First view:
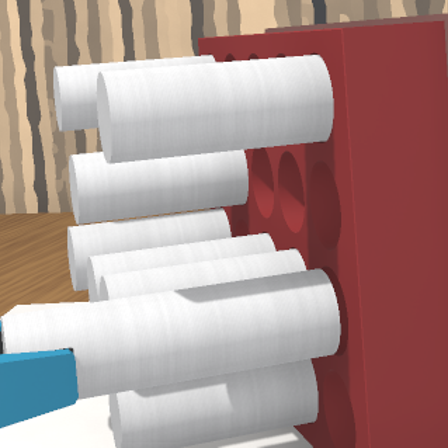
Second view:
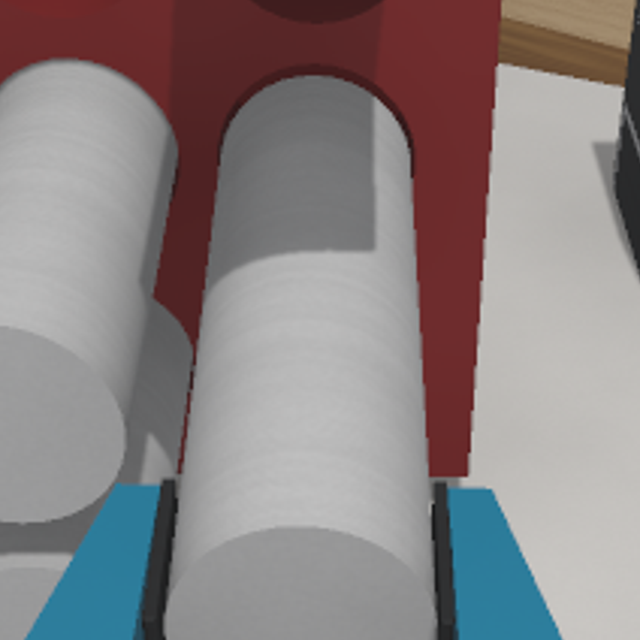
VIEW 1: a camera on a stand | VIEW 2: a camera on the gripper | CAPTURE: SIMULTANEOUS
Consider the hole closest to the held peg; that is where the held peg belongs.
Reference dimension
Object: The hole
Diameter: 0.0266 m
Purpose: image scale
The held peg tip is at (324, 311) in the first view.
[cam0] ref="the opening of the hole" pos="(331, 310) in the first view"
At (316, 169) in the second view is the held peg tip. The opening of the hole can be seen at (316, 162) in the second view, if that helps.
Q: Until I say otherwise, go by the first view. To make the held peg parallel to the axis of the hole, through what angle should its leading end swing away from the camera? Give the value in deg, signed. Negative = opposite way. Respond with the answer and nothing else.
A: 0
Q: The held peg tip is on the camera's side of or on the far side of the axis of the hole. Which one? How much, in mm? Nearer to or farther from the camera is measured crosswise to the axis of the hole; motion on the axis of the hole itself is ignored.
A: 0 mm
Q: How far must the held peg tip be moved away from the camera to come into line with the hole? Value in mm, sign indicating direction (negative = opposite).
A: 0
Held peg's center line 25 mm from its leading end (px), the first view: (243, 324)
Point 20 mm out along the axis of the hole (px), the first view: (267, 321)
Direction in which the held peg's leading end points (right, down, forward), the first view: [0.95, -0.09, 0.31]
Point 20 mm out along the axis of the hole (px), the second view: (313, 236)
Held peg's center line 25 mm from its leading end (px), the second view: (313, 265)
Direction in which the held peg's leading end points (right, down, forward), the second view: [-0.03, -0.71, 0.70]
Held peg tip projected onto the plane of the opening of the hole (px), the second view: (316, 161)
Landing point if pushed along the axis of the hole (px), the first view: (331, 310)
